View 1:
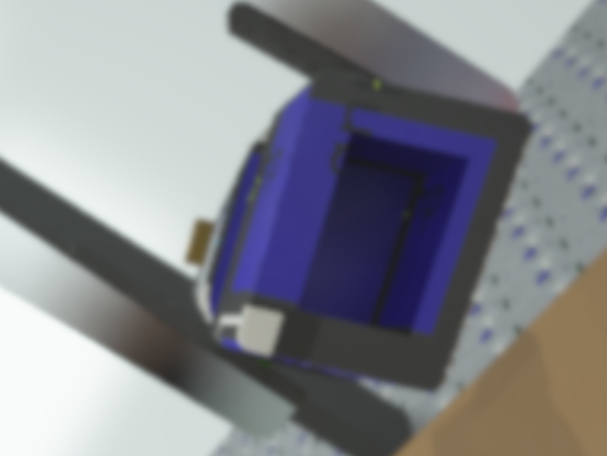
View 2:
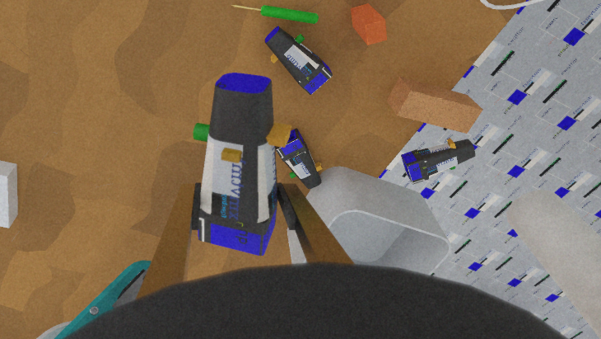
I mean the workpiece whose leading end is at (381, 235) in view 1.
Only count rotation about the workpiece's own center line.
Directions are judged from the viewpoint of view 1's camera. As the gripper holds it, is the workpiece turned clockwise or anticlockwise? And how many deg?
20 degrees anticlockwise
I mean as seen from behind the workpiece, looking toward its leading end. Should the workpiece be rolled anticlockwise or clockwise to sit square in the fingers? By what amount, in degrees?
20 degrees anticlockwise
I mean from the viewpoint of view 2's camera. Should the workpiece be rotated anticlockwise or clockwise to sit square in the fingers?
anticlockwise
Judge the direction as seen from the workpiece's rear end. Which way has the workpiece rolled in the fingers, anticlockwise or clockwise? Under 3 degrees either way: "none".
clockwise
